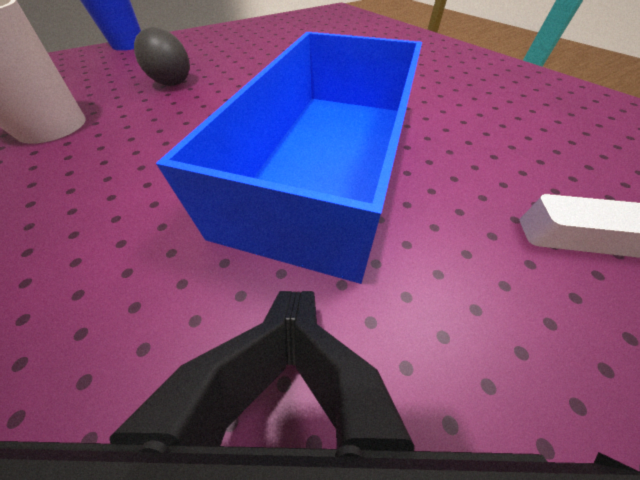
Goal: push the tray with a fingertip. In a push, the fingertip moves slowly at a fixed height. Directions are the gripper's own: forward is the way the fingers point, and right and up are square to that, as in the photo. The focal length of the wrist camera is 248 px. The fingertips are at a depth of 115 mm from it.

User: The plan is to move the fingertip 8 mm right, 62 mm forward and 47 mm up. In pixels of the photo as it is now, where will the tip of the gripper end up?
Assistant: [317, 195]

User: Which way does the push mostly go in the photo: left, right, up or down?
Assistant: up

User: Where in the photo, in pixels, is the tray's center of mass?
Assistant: [327, 138]

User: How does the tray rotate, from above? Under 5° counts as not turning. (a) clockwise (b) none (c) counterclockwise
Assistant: b

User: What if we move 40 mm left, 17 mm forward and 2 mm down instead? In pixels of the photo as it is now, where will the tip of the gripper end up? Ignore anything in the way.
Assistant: [225, 296]

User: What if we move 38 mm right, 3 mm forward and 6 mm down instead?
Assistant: [376, 319]
